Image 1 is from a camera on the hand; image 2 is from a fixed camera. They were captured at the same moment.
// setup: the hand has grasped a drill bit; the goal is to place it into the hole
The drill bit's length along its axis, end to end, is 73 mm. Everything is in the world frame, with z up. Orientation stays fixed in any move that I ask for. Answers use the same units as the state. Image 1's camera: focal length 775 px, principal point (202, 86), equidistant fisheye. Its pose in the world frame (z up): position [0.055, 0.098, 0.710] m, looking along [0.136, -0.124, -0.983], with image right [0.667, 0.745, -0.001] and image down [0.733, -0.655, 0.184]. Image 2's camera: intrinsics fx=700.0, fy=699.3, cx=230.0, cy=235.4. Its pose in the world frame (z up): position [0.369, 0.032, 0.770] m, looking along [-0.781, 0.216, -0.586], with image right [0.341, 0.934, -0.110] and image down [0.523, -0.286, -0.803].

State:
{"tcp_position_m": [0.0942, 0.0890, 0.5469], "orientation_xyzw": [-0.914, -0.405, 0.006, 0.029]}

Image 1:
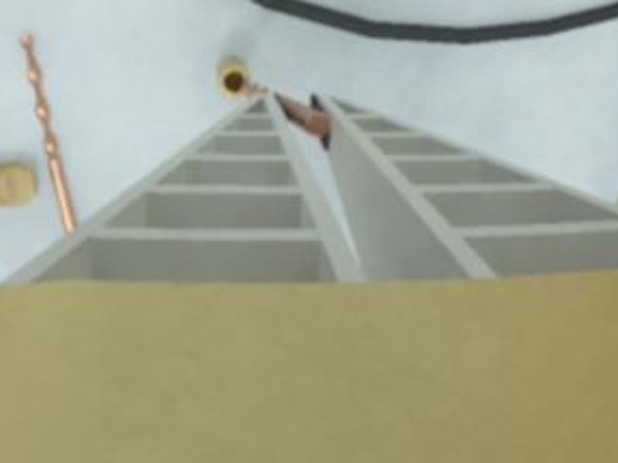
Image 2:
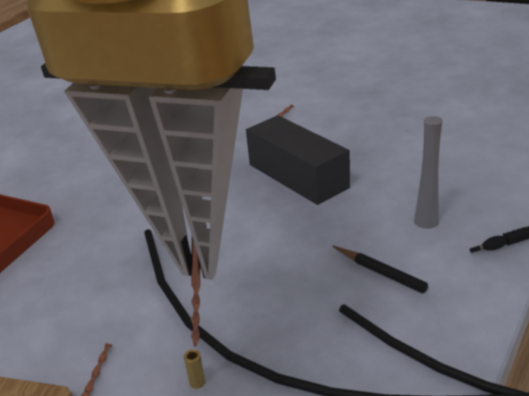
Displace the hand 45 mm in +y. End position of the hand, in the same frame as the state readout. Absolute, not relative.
[0.0942, 0.1340, 0.5469]
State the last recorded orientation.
[-0.914, -0.405, 0.006, 0.029]
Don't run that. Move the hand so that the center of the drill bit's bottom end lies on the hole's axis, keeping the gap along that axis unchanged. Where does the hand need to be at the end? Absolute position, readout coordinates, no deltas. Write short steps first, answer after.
Now at [0.0942, 0.0890, 0.5469]
Move by [-0.0023, -0.0026, 0.0000]
x: 0.0942 - 0.0023 = 0.0919
y: 0.0890 - 0.0026 = 0.0864
z: 0.5469 + 0.0000 = 0.5469
Answer: [0.0919, 0.0864, 0.5469]
